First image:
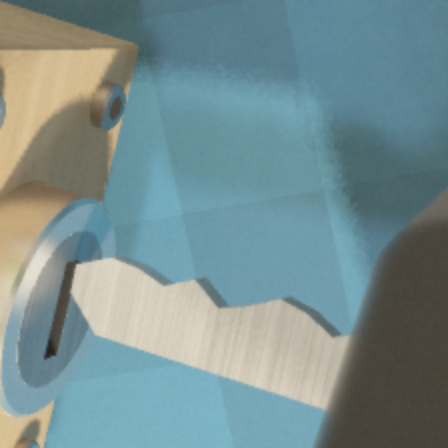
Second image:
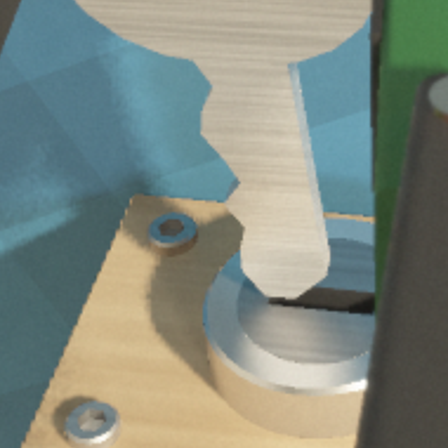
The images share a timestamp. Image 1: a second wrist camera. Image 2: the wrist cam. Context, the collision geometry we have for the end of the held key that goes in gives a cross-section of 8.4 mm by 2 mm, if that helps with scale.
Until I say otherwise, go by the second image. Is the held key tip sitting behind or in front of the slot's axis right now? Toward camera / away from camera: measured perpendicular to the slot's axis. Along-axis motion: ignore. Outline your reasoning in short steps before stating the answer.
The second image: tip at [283, 287], slot at [323, 299]
The first image: tip at [79, 277], slot at [61, 309]
Let g be the gap along the axis, d the offset away from the second image's camera, and s the offset to the right in the second image
s ≈ -3.2 mm
In the second image it looks 1.3 mm out along the axis: 0.71 g + 0.7 d + 0.01 s = 1.3
In the first image it looks 0.5 mm out along the axis: 0.93 g + 0.31 d + 0.21 s = 0.5
Solving: g = 0.9 mm, d = 0.9 mm
So: Behind
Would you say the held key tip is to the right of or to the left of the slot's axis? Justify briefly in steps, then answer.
Tip at [283, 287], slot at [323, 299]
Gap along the axis ≈ 1.0 mm
Pushed straight in, it lands at [284, 297]
Its miss has a component of 39.2 px to the left
Scale that way ≈ 12.13 px/mm
Offset = 39.2 / 12.13 = 3.2 mm
So: Left
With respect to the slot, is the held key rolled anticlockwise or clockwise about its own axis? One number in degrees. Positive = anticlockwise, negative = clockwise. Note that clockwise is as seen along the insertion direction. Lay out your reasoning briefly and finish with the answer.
Across its tip, its midline runs from [268, 286] to [297, 288]
Matched to the slot, that would run from [268, 286] to [297, 289]
So it's rolled about 0°
So: 0
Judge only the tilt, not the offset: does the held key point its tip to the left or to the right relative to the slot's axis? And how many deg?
Right, 3°
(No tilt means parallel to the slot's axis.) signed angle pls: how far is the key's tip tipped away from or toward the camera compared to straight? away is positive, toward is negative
+5°
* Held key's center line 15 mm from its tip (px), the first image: [236, 327]
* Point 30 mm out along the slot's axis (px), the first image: [385, 414]
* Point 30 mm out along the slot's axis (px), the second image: [296, 8]
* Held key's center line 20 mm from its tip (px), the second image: [249, 116]
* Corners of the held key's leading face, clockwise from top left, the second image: [271, 277], [300, 279], [295, 298], [265, 296]
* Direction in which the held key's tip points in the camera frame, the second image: [0.09, 0.81, 0.59]
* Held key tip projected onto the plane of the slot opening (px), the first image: [68, 273]
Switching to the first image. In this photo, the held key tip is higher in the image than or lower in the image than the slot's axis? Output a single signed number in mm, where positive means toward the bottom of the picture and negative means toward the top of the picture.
-3.1
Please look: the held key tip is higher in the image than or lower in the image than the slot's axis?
Higher
